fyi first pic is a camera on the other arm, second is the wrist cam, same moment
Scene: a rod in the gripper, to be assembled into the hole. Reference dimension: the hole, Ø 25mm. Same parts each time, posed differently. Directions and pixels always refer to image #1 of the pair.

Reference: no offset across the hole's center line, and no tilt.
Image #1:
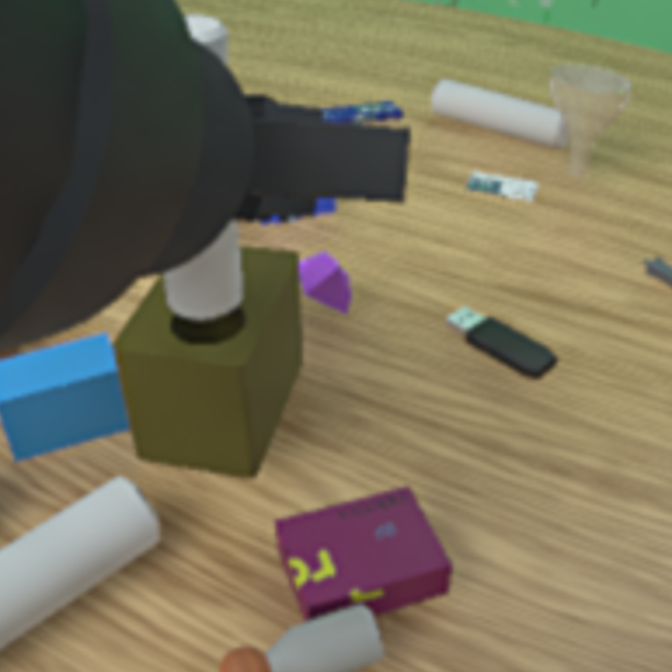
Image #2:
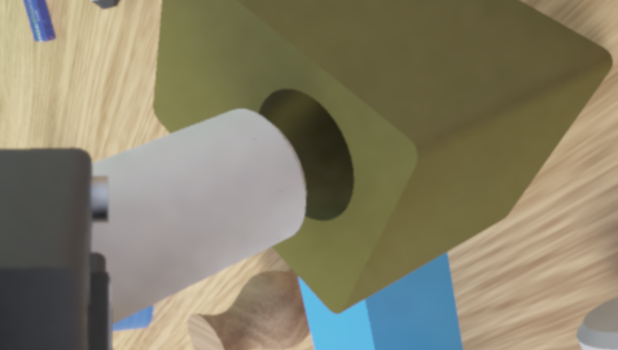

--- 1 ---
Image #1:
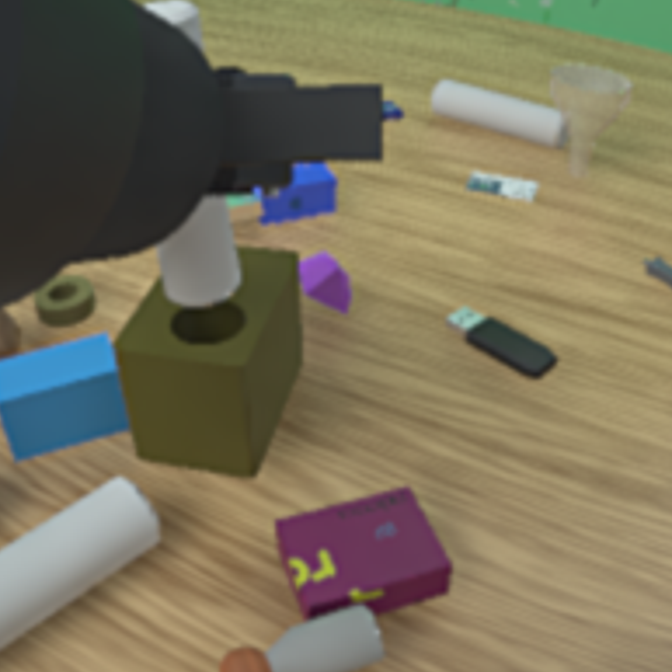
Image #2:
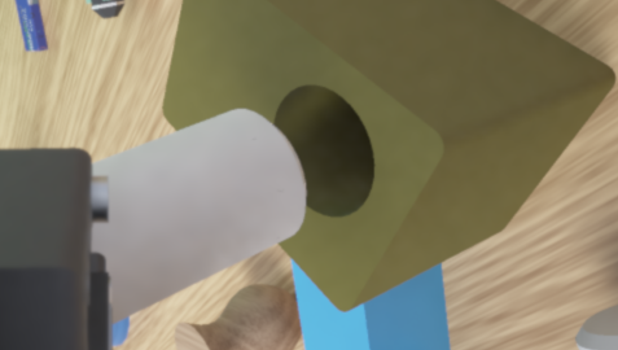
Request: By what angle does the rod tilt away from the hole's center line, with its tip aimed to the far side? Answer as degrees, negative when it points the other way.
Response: -1.8
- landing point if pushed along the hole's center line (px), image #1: (207, 321)
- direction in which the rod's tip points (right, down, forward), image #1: [0.03, 0.78, 0.63]
